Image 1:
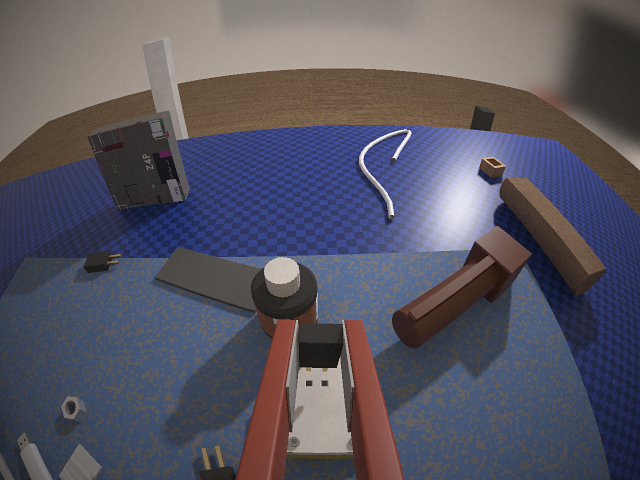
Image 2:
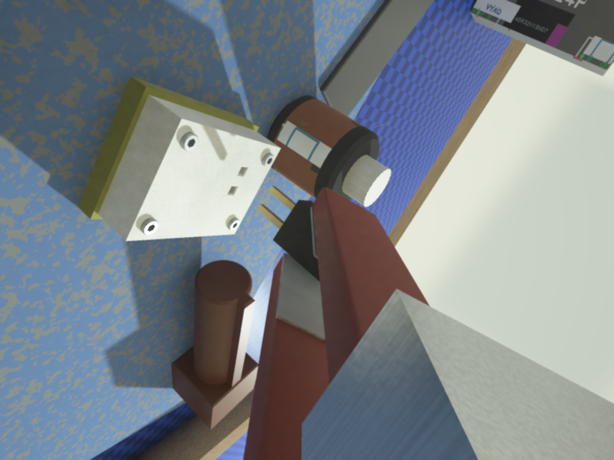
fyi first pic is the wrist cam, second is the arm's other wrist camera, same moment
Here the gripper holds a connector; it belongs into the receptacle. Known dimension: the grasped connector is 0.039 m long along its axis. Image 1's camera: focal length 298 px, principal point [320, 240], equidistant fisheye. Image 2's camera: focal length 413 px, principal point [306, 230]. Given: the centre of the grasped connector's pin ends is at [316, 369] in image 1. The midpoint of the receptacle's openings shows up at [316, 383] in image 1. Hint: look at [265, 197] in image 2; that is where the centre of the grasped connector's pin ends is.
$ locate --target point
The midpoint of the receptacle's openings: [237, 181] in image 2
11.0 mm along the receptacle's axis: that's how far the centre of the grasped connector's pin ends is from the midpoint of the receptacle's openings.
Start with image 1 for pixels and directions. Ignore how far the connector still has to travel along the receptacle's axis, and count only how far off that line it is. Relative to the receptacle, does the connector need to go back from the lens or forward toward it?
Forward toward the lens, 4.1 mm.
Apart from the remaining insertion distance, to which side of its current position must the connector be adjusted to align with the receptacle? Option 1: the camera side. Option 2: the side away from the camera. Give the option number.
1
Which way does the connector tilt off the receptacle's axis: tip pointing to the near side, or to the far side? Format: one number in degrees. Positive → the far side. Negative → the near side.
0
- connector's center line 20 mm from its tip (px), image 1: [318, 353]
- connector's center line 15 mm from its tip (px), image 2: [295, 223]
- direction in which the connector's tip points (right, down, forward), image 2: [-0.72, -0.61, 0.34]
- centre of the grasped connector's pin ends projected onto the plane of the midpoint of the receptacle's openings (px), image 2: [244, 181]
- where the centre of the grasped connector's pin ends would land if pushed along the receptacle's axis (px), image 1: [316, 376]
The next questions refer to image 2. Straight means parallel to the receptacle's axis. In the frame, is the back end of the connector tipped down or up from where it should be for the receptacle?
down
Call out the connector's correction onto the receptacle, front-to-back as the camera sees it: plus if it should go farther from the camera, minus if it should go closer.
-3.9 mm
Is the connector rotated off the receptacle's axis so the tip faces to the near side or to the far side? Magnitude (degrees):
1 deg to the near side
